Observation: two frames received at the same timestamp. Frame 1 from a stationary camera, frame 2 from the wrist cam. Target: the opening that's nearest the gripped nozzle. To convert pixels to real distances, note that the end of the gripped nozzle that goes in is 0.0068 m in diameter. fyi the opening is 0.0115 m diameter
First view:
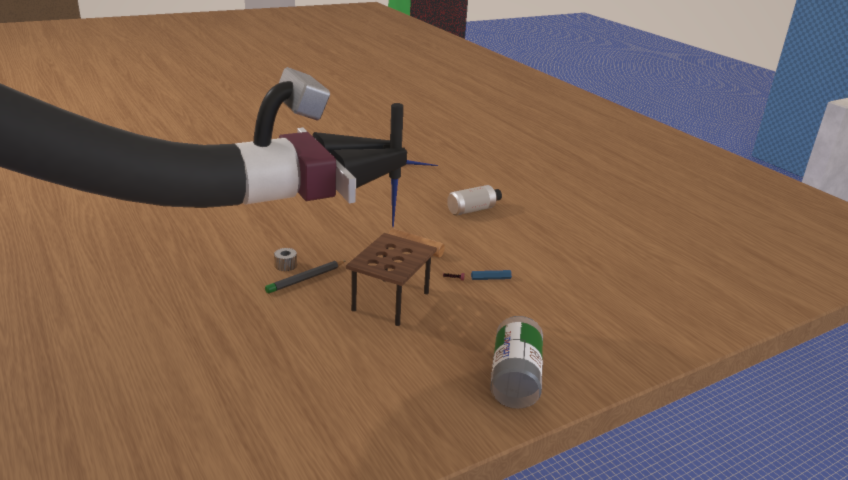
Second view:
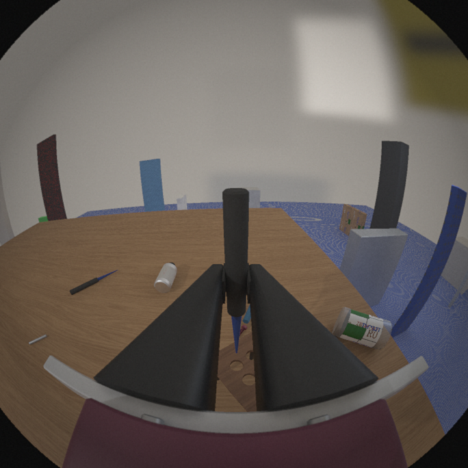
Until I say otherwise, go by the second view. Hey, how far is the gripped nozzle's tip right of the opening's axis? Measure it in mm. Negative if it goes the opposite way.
0
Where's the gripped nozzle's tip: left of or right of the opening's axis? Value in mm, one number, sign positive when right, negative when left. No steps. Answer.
0
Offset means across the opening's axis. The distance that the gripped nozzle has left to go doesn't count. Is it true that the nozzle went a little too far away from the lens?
Yes
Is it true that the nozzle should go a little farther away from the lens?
No
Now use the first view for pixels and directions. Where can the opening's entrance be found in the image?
(390, 246)
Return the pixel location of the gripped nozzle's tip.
(392, 227)
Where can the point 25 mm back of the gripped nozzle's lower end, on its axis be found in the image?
(393, 203)
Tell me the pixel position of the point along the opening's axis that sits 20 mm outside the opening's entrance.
(391, 227)
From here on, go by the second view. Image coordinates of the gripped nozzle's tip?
(236, 352)
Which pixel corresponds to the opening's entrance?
(236, 365)
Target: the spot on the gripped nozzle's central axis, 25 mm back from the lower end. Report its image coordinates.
(236, 335)
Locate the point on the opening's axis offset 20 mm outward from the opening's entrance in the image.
(236, 355)
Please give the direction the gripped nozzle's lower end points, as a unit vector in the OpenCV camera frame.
[0.01, 0.92, 0.40]
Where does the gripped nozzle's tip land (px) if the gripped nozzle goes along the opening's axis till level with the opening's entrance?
(236, 363)
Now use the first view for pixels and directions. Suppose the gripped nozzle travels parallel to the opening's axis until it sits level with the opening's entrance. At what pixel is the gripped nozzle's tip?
(392, 246)
